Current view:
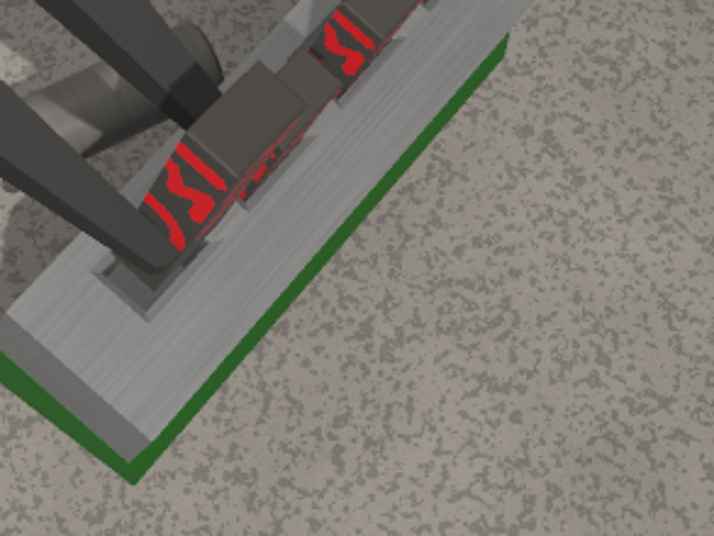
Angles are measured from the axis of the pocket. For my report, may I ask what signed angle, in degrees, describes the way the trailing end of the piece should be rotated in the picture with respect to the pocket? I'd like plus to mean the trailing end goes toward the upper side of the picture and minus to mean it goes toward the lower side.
-6°
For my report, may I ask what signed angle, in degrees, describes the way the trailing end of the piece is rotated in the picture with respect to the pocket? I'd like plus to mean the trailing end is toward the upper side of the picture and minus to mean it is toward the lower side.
+6°
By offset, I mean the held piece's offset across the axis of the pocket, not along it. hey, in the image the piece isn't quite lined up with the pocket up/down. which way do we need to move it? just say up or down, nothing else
up
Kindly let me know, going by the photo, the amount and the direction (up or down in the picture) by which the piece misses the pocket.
Down, 1.7 mm
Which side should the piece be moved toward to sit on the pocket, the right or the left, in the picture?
right
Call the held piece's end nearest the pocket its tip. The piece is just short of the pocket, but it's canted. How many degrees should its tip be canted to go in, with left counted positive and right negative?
-4°
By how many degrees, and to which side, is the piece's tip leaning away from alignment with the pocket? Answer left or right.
4 degrees, left
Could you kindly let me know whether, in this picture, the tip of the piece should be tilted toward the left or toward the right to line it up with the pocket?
The tip should be tilted toward the right.
